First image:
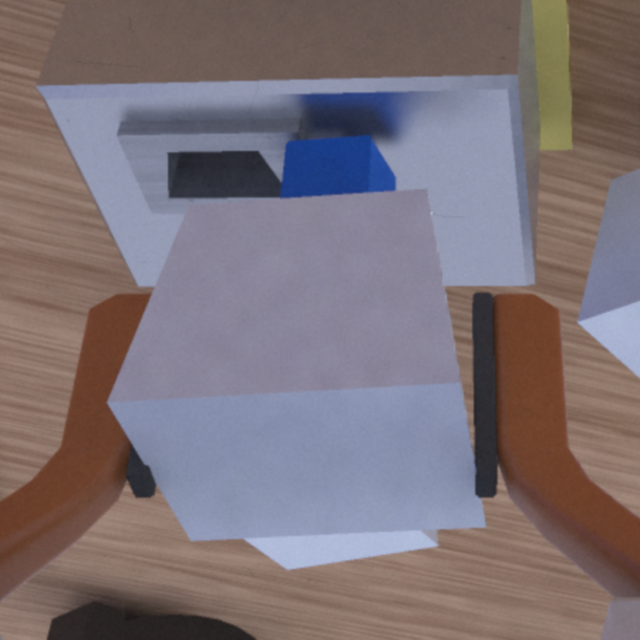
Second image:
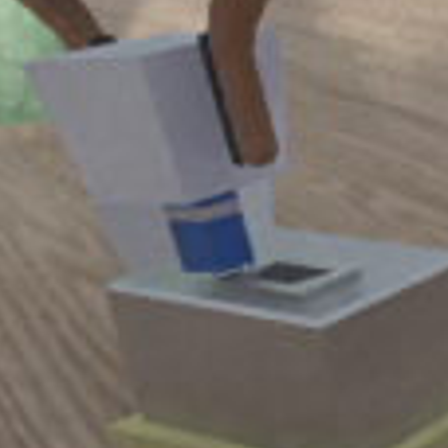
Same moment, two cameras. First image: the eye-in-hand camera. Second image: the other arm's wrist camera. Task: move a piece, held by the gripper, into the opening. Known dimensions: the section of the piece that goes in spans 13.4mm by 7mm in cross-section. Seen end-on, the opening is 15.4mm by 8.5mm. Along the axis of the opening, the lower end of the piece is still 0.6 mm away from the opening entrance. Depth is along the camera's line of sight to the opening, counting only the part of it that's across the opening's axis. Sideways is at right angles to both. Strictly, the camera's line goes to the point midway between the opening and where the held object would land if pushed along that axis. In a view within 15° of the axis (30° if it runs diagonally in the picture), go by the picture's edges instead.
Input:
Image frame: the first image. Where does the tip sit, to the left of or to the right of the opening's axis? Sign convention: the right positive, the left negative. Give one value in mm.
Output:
12.3
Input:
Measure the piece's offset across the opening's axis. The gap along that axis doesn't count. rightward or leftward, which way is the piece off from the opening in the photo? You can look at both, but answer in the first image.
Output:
rightward
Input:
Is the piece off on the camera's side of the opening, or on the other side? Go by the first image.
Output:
the camera's side
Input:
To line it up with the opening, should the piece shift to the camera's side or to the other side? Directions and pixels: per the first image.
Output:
the other side
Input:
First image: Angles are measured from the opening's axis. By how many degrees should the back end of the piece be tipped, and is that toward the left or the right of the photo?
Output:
4°, toward the left.
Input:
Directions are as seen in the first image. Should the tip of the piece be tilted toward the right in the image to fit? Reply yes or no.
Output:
yes
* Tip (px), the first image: [333, 157]
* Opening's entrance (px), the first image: [221, 175]
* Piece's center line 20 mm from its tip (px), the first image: [323, 301]
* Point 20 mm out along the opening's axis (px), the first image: [188, 315]
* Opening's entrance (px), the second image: [287, 273]
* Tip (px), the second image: [216, 267]
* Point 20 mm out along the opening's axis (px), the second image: [263, 163]
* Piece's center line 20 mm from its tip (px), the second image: [184, 158]
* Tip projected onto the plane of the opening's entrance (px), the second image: [217, 270]
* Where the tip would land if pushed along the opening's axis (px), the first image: [334, 153]
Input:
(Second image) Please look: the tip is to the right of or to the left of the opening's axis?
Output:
Left
